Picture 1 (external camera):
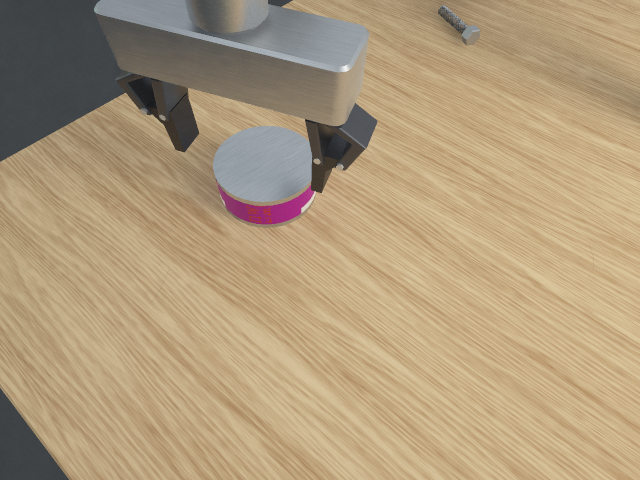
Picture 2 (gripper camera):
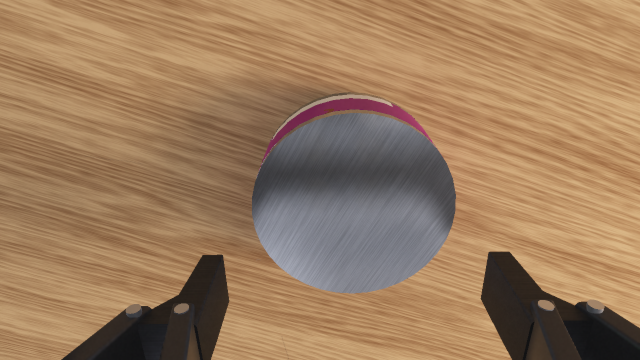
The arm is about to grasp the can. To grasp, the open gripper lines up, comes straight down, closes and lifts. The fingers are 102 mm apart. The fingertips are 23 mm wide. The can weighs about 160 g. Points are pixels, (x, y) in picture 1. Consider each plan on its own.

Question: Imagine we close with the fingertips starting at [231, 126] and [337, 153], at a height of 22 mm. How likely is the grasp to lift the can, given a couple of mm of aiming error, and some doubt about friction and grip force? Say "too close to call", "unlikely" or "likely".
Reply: unlikely

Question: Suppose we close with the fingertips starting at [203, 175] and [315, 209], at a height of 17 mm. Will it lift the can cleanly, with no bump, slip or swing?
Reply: Yes

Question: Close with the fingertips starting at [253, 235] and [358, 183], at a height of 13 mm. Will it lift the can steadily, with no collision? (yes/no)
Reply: no

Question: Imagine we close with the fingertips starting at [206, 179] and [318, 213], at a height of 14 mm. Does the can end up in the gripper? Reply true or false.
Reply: true

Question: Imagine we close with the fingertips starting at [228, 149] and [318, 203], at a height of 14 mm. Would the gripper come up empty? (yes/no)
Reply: no

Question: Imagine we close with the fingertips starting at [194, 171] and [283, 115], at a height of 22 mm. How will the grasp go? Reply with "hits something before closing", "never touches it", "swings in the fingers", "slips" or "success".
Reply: slips

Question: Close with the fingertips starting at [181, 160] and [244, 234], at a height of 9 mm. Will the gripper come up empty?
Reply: Yes.

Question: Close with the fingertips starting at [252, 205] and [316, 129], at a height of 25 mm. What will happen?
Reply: A finger hits the can on the way in.

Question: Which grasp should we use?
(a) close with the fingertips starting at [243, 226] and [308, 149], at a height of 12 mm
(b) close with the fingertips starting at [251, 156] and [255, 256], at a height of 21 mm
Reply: (a)
